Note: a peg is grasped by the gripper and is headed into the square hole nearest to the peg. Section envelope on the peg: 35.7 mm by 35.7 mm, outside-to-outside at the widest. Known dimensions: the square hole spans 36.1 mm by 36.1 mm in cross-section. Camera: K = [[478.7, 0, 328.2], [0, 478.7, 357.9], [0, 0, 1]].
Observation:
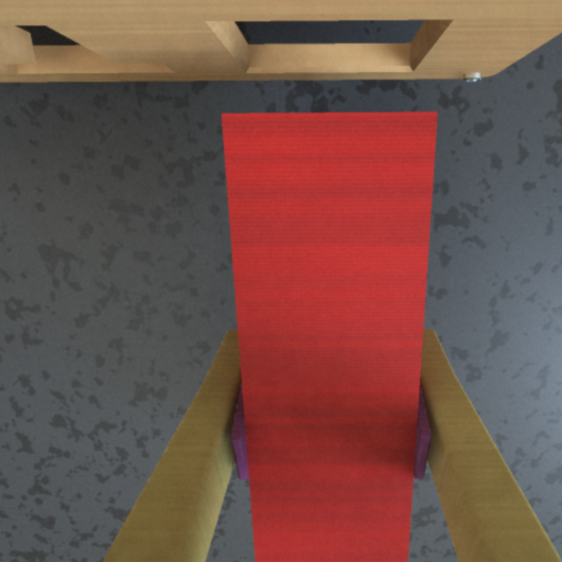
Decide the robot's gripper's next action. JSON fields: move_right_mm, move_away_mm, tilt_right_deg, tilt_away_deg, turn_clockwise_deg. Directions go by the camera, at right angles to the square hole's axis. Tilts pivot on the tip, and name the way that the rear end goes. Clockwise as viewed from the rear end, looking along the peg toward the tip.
{"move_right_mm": 0.1, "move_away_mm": 0.0, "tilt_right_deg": 0, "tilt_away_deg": 0, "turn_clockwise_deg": 0}
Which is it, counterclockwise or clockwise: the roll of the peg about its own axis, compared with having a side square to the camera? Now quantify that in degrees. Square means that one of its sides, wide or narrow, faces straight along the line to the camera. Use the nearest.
0°
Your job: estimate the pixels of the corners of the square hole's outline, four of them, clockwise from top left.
(213, 23), (445, 21), (409, 71), (249, 72)
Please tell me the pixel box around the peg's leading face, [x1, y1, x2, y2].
[221, 111, 437, 133]
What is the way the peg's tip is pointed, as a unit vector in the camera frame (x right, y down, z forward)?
[-0.01, -0.94, -0.35]
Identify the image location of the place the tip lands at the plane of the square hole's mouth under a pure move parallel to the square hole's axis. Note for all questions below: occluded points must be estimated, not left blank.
(329, 51)
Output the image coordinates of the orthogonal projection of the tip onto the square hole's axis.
(329, 124)
